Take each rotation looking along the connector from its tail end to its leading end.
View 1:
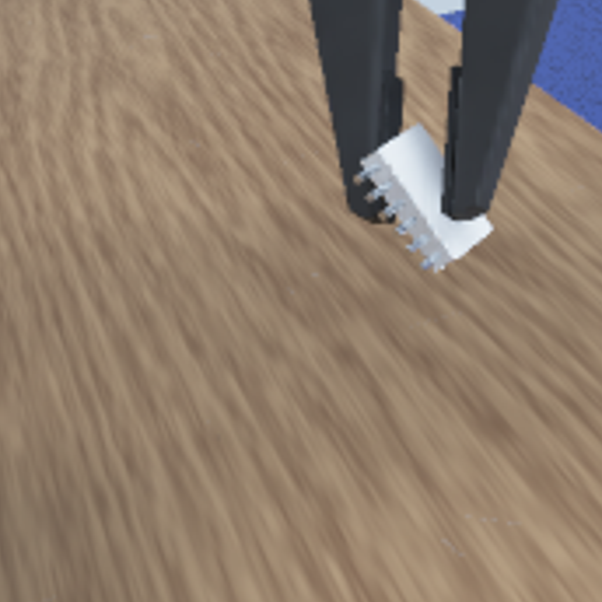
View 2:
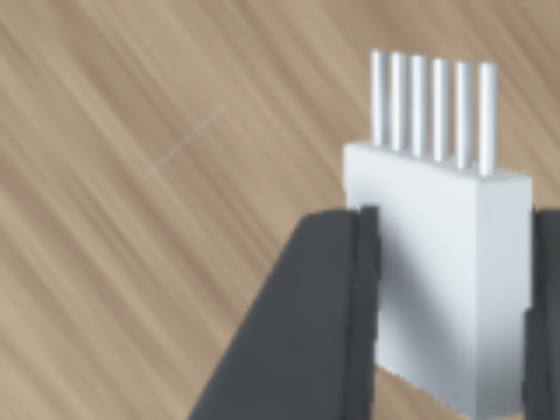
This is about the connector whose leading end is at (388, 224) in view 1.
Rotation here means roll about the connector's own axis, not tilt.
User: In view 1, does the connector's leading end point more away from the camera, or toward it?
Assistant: Toward
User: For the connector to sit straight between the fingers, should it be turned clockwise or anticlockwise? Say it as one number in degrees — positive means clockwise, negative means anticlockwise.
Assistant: -29
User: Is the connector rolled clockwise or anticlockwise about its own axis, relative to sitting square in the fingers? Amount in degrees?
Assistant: 29° clockwise
